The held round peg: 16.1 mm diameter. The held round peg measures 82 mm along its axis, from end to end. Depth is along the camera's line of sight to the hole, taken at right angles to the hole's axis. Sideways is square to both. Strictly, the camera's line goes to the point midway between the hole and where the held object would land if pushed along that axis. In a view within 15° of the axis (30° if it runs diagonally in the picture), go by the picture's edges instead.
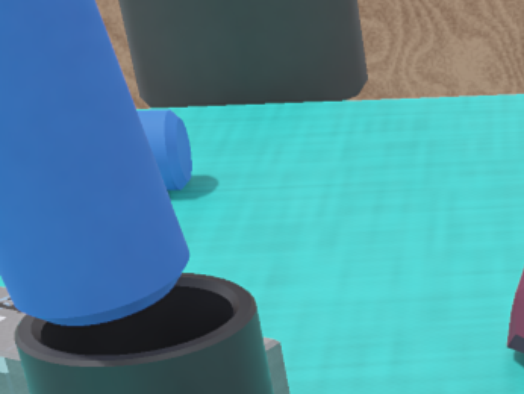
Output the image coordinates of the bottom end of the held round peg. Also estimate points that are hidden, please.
(109, 291)
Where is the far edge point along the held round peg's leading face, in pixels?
(102, 266)
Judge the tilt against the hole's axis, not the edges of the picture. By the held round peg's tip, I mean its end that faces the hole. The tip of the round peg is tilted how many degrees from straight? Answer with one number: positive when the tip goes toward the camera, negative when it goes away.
-2.8°
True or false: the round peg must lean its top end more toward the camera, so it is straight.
False
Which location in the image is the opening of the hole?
(136, 313)
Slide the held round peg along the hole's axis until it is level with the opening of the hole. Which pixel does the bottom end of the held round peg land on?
(116, 319)
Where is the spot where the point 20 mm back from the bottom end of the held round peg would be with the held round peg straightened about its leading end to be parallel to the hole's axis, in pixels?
(55, 73)
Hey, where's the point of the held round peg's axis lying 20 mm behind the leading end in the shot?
(21, 82)
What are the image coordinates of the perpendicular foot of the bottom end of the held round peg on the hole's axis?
(130, 286)
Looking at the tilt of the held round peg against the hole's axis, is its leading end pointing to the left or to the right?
right
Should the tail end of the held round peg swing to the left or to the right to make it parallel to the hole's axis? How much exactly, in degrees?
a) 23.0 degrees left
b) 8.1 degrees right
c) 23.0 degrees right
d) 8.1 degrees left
b
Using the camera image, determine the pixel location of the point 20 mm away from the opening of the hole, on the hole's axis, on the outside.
(86, 101)
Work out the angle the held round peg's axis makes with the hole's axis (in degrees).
8.6 degrees
